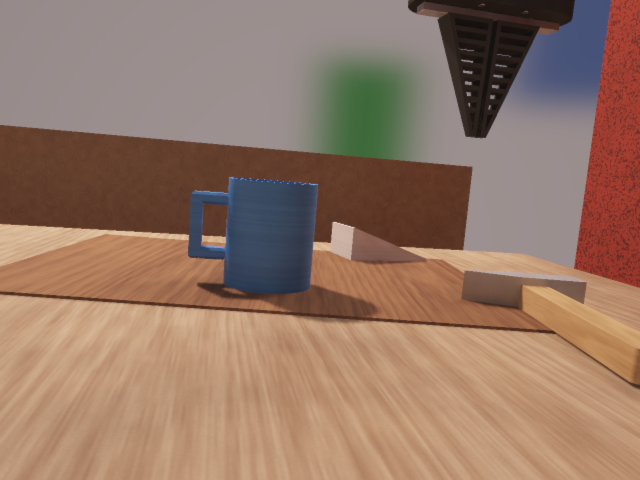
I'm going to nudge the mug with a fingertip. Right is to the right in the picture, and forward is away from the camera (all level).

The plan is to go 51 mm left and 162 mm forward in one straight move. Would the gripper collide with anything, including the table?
No
